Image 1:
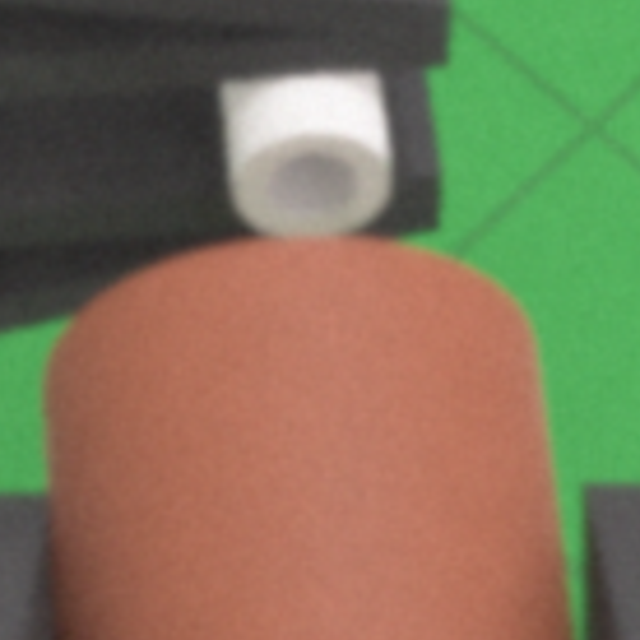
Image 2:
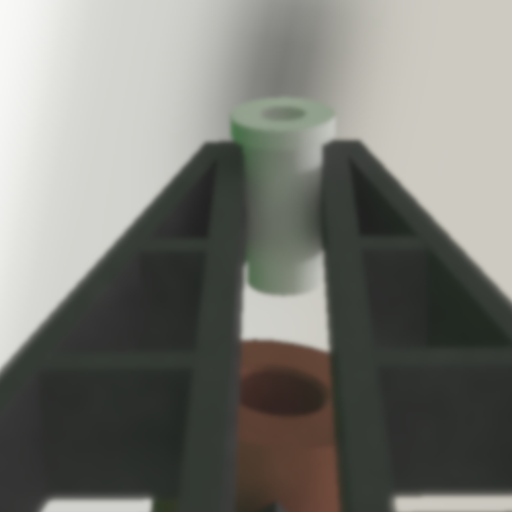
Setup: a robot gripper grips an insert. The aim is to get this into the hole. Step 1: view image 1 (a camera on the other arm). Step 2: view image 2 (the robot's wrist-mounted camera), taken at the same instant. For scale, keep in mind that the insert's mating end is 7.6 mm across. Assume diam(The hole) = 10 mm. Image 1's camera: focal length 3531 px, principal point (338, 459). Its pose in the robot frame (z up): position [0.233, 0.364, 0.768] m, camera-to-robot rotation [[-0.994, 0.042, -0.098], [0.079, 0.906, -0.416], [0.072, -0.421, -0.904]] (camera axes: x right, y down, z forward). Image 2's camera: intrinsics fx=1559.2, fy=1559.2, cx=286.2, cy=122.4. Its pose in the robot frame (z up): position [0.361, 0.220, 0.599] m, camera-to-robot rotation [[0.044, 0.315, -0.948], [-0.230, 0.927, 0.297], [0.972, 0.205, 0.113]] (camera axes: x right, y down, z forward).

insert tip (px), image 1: (312, 186)
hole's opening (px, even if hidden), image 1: (289, 377)
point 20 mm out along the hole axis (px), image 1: (257, 34)
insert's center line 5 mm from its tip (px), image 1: (303, 111)
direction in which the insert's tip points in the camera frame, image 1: [0.10, 0.78, -0.62]
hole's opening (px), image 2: (277, 389)
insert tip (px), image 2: (284, 280)
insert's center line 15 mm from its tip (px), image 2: (282, 140)
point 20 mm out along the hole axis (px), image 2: (302, 207)
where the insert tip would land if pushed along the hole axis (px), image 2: (270, 379)
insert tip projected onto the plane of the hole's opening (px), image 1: (332, 382)

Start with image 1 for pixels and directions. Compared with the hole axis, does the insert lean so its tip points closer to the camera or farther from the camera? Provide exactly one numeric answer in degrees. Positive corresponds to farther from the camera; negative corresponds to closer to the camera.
-8

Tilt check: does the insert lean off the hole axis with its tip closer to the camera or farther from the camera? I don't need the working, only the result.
closer

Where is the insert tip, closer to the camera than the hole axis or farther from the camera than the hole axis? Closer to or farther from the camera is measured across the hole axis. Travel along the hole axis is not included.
farther

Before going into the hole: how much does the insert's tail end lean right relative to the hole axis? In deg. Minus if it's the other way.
-1

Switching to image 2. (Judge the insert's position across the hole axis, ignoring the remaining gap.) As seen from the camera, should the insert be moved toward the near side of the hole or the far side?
near

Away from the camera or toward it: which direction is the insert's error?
Away from the camera.
